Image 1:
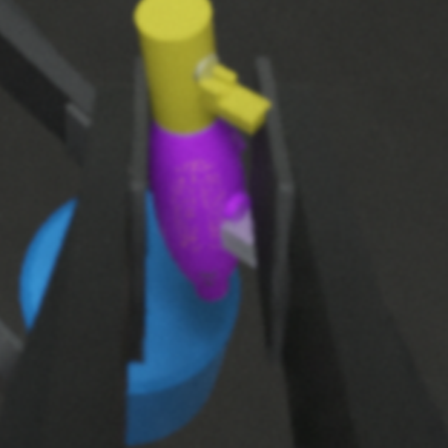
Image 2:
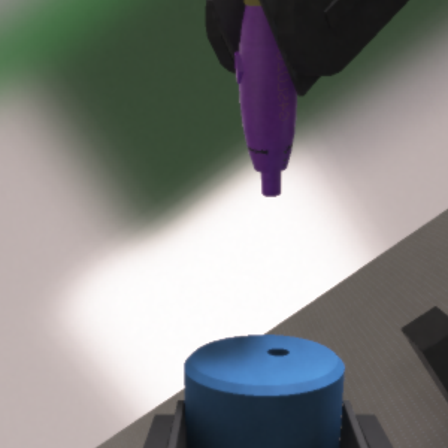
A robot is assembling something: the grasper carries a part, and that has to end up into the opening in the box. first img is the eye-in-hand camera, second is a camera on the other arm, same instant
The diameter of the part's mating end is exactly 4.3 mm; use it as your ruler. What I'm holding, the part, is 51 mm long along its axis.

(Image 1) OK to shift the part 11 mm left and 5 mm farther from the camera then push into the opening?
No. Swing the part's back end 11° right and 12° closer to the camera, pivoting on its tip. Then make that move, and push it straight in.
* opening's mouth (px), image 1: (131, 310)
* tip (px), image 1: (211, 287)
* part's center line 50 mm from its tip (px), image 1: (174, 18)
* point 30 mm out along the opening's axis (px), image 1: (137, 240)
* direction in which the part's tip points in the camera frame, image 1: [0.10, 0.68, 0.73]
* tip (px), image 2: (271, 193)
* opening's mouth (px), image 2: (278, 352)
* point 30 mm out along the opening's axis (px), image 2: (281, 210)
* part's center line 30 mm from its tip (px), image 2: (266, 38)
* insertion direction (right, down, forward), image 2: [0.00, 0.92, 0.39]
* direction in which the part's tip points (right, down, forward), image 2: [0.06, 0.78, 0.62]
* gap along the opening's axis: 32 mm
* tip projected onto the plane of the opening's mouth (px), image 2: (269, 335)
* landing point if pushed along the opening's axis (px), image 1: (193, 356)
